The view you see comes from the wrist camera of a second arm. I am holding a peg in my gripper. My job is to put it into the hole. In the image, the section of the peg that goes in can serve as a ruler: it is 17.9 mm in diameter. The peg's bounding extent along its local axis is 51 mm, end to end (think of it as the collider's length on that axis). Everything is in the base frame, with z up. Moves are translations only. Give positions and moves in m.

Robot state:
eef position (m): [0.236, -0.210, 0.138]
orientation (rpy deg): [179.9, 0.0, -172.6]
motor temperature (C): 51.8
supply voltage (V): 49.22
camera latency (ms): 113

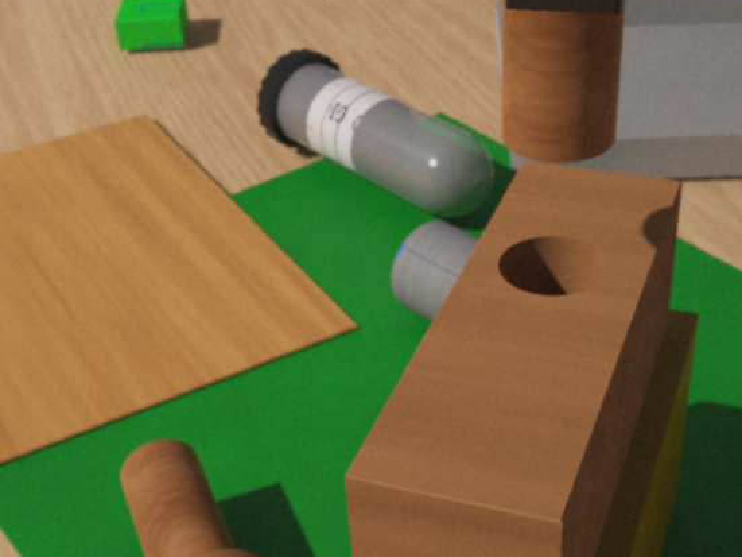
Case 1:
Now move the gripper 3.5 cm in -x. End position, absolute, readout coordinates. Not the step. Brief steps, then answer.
Now at [0.236, -0.210, 0.138]
Move by [-0.035, 0.000, 0.000]
x: 0.236 - 0.035 = 0.201
y: -0.210 + 0.000 = -0.210
z: 0.138 + 0.000 = 0.138
So: [0.201, -0.210, 0.138]

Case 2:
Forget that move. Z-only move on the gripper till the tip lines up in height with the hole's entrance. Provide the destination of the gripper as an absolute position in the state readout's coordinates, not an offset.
[0.236, -0.210, 0.114]
